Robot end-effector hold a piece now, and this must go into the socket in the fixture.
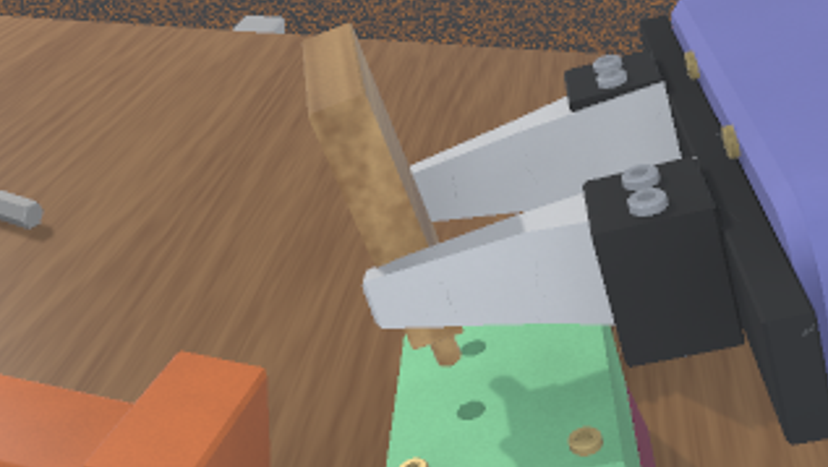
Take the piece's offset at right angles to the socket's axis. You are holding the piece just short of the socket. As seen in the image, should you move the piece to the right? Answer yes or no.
Yes

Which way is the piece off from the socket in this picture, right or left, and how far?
Left, 2.3 mm

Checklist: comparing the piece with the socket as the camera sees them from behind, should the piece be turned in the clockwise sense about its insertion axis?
Yes

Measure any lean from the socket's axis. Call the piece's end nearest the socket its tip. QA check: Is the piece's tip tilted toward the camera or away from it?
The tip is tilted 6° away from the camera.

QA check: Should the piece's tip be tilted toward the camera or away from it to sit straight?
The tip should be tilted 6° toward the camera.

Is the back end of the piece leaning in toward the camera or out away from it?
toward

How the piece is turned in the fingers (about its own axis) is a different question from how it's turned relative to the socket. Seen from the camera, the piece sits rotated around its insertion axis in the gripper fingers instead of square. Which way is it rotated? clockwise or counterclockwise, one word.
counterclockwise

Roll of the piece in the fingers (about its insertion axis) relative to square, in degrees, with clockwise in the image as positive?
-10°

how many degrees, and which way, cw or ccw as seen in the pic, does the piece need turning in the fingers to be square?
10° cw

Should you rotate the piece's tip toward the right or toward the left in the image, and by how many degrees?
Toward the left, 3°

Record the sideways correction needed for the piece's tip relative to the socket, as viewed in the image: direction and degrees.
Left, 3°
